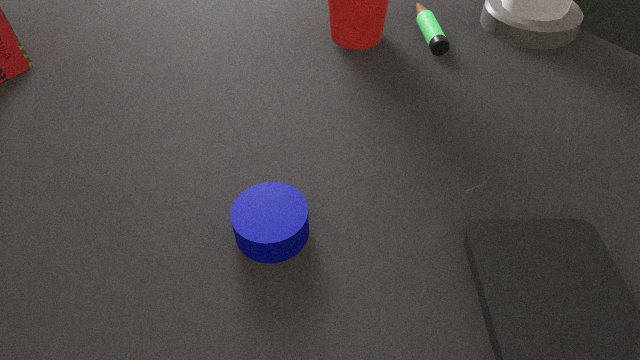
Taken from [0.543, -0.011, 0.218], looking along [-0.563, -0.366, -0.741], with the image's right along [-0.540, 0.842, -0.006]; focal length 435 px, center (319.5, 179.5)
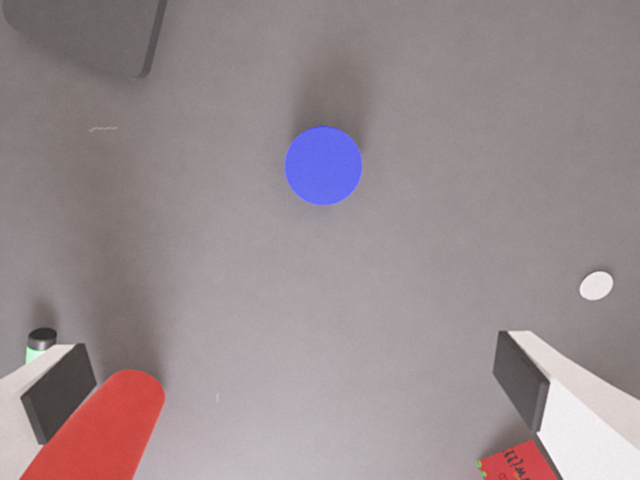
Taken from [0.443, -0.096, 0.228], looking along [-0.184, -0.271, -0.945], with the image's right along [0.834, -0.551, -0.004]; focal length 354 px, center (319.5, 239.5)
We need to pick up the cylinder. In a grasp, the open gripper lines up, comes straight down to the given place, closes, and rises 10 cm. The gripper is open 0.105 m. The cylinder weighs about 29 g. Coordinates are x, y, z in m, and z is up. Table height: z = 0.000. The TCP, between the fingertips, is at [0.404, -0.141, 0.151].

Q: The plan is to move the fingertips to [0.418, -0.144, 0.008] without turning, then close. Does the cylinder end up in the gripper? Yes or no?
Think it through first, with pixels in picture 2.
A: Open fingertips: [247, 209] and [412, 203]
Their height above the table: 0.008 m
Way in: clear.
The fingers overlap it by 0.013 m from their tips.
They only catch its edge, so the first finger pushes it aside.
Answer: No

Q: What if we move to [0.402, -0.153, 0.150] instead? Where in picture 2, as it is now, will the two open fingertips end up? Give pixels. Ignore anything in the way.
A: [119, 393] and [503, 383]

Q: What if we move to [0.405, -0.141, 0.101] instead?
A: [172, 278] and [439, 269]

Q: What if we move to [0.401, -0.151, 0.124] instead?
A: [154, 334] and [461, 325]

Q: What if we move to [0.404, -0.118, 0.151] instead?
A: [24, 297] and [454, 284]

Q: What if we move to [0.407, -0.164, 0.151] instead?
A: [158, 413] and [540, 403]

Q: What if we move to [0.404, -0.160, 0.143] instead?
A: [151, 389] and [508, 379]

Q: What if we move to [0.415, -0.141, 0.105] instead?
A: [187, 270] and [466, 261]
